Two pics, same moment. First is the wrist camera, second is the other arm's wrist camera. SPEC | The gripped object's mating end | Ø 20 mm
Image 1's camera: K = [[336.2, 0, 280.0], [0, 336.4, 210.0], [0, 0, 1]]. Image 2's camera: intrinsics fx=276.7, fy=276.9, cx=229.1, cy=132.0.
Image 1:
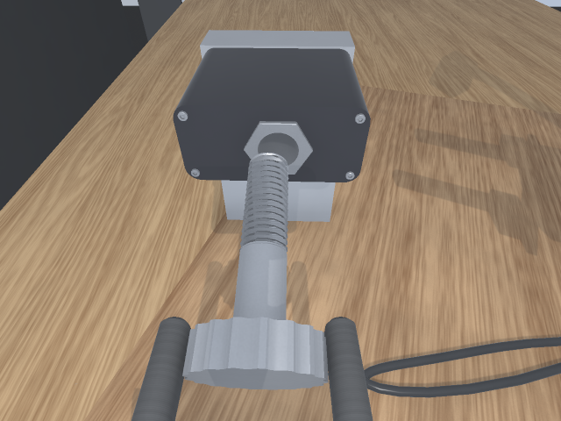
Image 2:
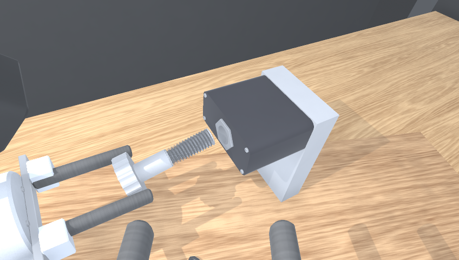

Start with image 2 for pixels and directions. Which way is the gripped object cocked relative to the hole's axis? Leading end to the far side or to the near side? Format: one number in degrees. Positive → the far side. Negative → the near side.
-9
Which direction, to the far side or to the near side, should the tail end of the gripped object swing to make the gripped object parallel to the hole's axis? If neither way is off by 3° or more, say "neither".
near side
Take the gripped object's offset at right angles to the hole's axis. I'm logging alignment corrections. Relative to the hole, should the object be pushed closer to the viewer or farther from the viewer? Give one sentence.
It should be pushed closer to the viewer.
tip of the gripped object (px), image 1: (268, 165)
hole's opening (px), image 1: (278, 150)
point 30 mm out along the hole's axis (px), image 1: (275, 188)
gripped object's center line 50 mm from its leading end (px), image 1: (263, 257)
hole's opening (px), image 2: (223, 135)
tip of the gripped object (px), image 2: (210, 136)
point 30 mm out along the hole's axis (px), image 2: (197, 144)
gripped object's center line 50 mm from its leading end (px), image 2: (167, 158)
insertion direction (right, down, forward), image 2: [0.86, -0.31, 0.40]
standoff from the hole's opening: 12 mm
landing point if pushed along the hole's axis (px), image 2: (221, 132)
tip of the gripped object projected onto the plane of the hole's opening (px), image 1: (270, 151)
